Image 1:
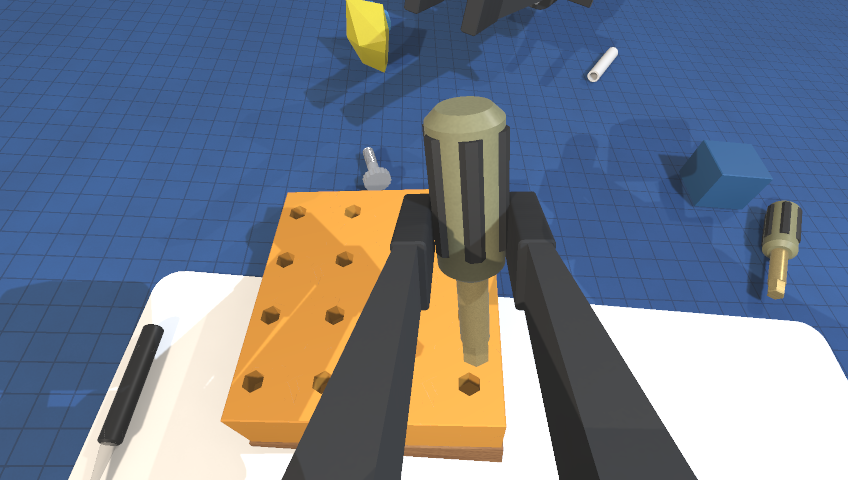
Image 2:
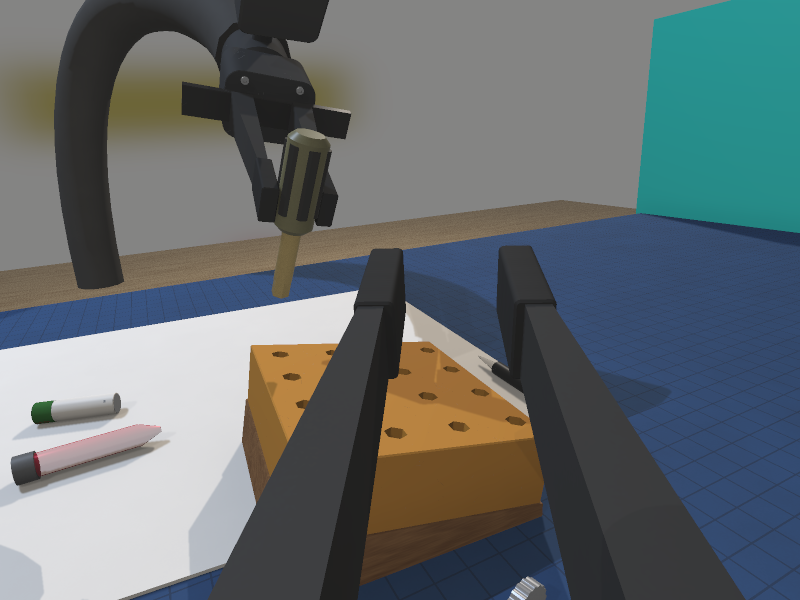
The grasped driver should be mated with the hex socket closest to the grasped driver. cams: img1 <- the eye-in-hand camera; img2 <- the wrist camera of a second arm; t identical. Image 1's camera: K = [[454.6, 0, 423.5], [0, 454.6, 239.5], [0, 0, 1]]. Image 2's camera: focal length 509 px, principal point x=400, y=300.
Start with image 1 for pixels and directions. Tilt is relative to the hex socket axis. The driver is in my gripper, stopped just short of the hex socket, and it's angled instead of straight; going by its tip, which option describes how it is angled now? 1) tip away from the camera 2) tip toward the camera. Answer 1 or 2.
2
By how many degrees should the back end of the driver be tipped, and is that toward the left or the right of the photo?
3°, toward the right.
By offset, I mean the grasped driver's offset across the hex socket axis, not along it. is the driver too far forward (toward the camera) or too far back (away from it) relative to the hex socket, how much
too far forward, 2.2 mm
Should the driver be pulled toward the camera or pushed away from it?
pushed
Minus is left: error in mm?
2.3 mm
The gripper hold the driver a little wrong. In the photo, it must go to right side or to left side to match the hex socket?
Left side
